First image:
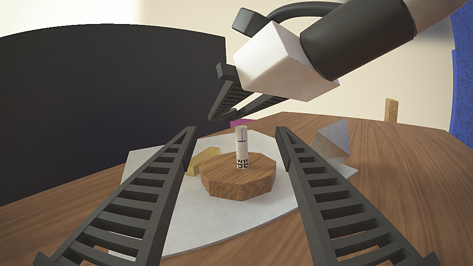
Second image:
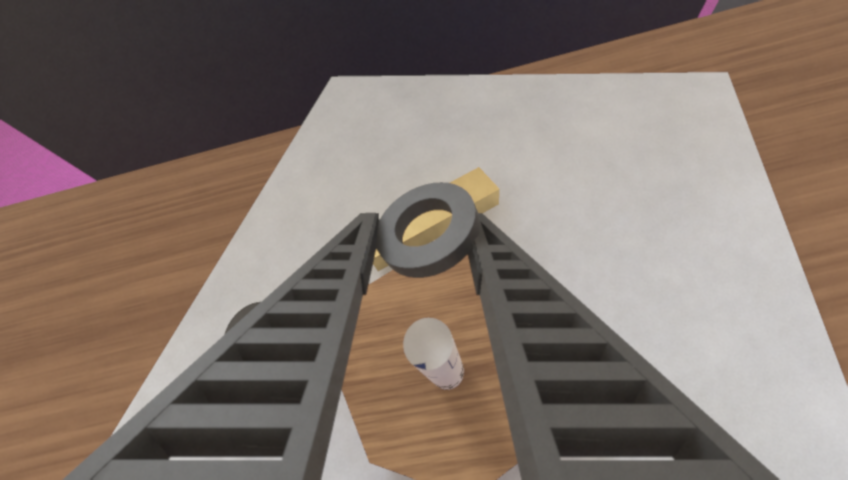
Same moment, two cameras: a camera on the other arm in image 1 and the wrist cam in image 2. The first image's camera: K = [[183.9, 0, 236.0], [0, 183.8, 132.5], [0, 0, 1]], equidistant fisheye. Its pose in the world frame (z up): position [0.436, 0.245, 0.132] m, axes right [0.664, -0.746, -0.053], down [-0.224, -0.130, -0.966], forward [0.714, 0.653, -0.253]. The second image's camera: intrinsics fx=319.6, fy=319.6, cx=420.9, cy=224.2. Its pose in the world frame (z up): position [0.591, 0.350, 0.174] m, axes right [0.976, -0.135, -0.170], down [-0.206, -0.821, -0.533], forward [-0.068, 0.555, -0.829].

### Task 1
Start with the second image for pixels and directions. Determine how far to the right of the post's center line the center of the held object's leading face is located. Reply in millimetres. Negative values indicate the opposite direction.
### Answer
11.6

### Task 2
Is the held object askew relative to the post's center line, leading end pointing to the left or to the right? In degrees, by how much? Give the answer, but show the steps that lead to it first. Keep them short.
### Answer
Leading end at x=429, y=233
10 mm back along its center line: x=416, y=210
If it were straight, that would be at x=424, y=213
The difference has a component of 6.0 px to the left
At about 3.79 px/mm, that's 6.0 / 3.79 = 1.6 mm
Its top leans asin(1.6 / 10) = 9° that way, so its leading end points to the right
So: right, 9 degrees

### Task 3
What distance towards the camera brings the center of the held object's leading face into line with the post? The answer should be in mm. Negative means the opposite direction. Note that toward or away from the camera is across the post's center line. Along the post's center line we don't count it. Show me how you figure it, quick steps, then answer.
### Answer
The second image: leading end at x=429, y=233, post at x=427, y=342
The first image: leading end at x=225, y=116, post at x=240, y=126
Let g be the gap along the axis, d the offset away from the second image's camera, and s the offset to the right in the second image
s ≈ 11.6 mm
In the second image it looks 23.6 mm out along the axis: 0.26 g + 0.93 d - 0.24 s = 23.6
In the first image it looks 12.8 mm out along the axis: 0.98 g + 0.11 d + 0.19 s = 12.8
Solving: g = 7.9 mm, d = 26.2 mm
So: 26.2

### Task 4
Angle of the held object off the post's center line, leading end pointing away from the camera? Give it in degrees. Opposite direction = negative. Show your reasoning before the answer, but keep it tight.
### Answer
Leading end at x=429, y=233
10 mm back along its center line: x=416, y=210
If it were straight, that would be at x=424, y=213
The difference has a component of 6.5 px further from the camera
At about 3.07 px/mm, that's 6.5 / 3.07 = 2.1 mm
Its top leans asin(2.1 / 10) = 12° that way, so its leading end points nearer to the camera
So: -12
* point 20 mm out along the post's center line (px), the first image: x=239, y=108
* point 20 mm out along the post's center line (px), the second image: x=413, y=321
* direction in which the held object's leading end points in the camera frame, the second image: [0.38, 0.61, 0.69]
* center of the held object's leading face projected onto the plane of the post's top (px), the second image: x=433, y=246
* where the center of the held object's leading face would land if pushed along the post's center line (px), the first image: x=226, y=123
